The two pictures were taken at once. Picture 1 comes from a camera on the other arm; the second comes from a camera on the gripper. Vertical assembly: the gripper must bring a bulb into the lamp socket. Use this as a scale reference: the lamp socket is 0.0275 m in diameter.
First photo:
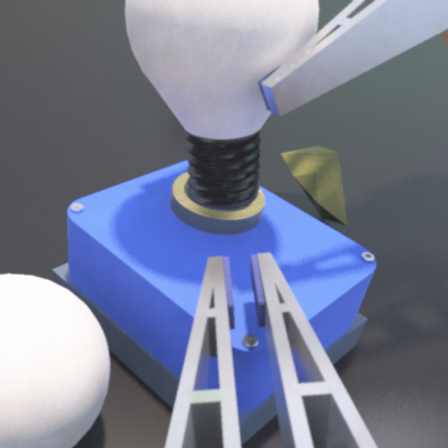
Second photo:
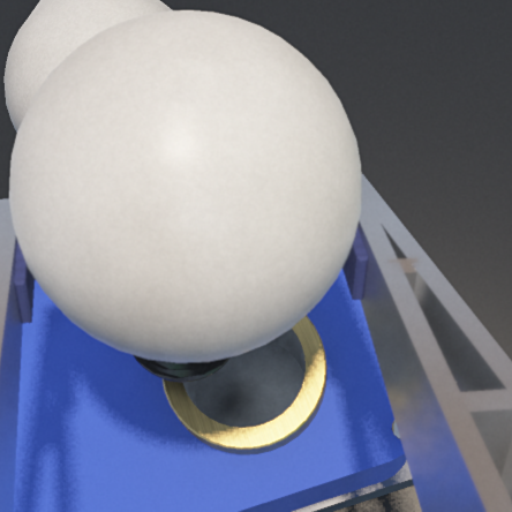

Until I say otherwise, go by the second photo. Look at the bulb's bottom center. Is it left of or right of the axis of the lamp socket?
Left
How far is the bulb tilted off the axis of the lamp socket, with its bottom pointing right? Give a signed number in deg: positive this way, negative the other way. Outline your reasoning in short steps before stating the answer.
Bottom at (182, 328)
50 mm back along its center line: (183, 215)
If it were straight, that would be at (142, 245)
The difference has a component of 48.9 px right
At about 5.8 px/mm, that's 48.9 / 5.8 = 8.4 mm
Its tail end leans asin(8.4 / 50) = 10° that way, so its bottom points left
So: -10
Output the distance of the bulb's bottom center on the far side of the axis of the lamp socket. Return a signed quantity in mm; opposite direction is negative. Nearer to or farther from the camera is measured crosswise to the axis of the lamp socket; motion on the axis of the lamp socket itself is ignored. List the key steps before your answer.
The second photo: bottom at (182, 328), lamp socket at (242, 364)
The first photo: bottom at (223, 194), lamp socket at (219, 191)
Let g be the gap along the axis, d the offset away from the second photo's camera, and s the offset to the right in the second photo
s ≈ -9.4 mm
In the second photo it looks 11.1 mm out along the axis: 0.26 g + 0.96 d + 0.08 s = 11.1
In the first photo it looks -0.4 mm out along the axis: 0.86 g - 0.42 d + 0.3 s = -0.4
Solving: g = 7.8 mm, d = 10.2 mm
So: 10.2
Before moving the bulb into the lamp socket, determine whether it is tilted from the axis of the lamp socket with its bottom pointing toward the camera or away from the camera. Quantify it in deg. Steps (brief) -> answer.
Bottom at (182, 328)
50 mm back along its center line: (183, 215)
If it were straight, that would be at (142, 245)
The difference has a component of 14.7 px away from the camera
At about 5.3 px/mm, that's 14.7 / 5.3 = 2.8 mm
Its tail end leans asin(2.8 / 50) = 3° that way, so its bottom points toward the camera
So: 3° toward
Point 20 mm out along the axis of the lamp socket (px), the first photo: (227, 145)
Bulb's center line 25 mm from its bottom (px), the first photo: (222, 127)
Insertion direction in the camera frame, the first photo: [-0.15, 0.78, 0.61]
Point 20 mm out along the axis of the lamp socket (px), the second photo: (234, 339)
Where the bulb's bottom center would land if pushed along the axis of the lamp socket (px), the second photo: (186, 338)
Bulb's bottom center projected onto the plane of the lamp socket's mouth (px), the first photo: (220, 211)
